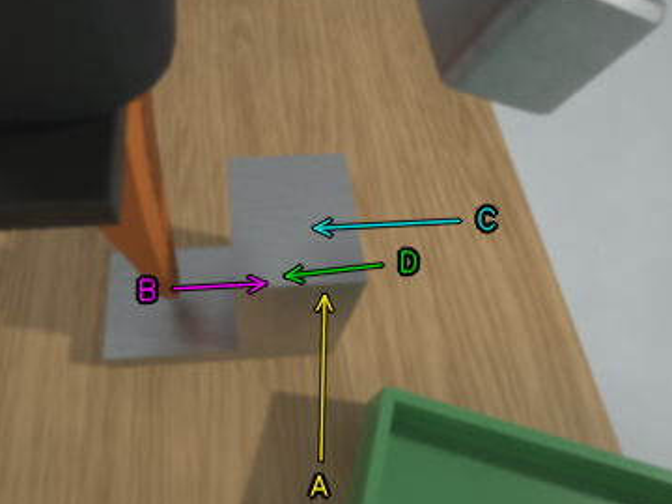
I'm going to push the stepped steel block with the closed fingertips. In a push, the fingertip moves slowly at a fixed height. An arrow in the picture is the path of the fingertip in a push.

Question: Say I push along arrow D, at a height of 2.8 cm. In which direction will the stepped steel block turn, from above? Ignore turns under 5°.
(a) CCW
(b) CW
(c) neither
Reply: c
